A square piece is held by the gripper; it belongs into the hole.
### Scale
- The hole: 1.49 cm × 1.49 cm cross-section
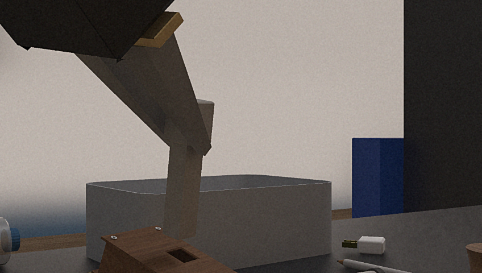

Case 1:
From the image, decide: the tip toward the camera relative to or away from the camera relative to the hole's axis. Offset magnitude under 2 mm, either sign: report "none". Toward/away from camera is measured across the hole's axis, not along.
toward
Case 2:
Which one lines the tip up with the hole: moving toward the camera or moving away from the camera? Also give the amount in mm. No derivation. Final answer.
away, 6.0 mm
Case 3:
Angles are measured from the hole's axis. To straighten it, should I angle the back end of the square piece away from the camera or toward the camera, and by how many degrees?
Toward the camera, 3 degrees
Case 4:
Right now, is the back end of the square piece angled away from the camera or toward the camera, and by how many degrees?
Away from the camera, 3 degrees
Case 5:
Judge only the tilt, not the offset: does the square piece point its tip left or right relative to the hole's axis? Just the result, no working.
right
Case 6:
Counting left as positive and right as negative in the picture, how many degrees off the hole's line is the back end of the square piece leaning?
11°
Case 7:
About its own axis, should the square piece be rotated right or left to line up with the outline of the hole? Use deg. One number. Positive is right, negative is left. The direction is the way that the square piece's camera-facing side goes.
+7
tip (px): [179, 235]
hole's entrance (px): [182, 254]
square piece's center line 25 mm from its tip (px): [182, 195]
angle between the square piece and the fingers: 45 degrees
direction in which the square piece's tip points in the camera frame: [-0.10, 0.98, 0.14]
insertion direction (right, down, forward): [-0.29, 0.94, 0.19]
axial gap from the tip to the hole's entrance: 14.4 mm
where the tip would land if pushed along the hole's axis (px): [172, 255]
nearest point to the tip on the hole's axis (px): [188, 234]
